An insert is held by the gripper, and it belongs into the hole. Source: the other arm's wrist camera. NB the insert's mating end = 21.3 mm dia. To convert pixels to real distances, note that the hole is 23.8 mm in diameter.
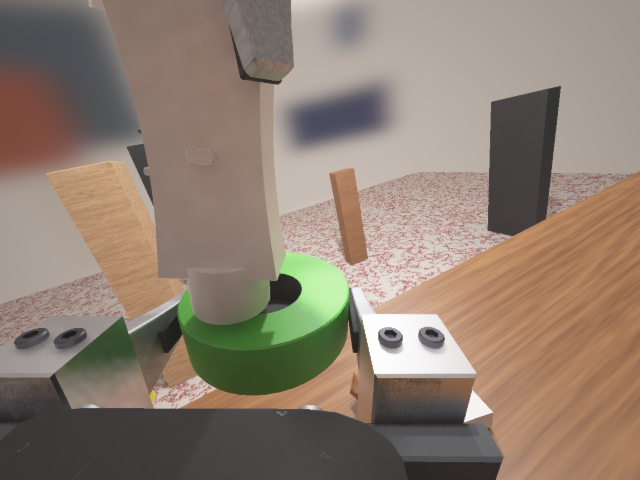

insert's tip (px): (233, 302)
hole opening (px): (265, 290)
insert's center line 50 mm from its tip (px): (211, 110)
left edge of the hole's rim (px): (227, 298)
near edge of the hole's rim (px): (271, 312)
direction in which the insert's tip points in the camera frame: [-0.02, 0.94, 0.34]
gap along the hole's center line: 2 mm
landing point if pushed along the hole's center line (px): (234, 308)
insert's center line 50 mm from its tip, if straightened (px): (198, 109)

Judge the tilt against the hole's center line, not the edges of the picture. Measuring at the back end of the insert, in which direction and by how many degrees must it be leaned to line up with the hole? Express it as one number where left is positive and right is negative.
+3°

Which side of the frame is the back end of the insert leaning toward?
Right

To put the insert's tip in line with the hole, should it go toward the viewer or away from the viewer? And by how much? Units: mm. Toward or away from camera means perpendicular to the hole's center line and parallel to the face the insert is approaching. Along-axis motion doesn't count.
away, 6 mm

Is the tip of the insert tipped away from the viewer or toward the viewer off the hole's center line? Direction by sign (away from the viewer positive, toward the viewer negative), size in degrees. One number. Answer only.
-2

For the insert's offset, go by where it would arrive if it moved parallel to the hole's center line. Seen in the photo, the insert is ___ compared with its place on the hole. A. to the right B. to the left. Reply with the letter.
B

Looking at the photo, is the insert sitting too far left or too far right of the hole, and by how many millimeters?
Too far left, 10 mm
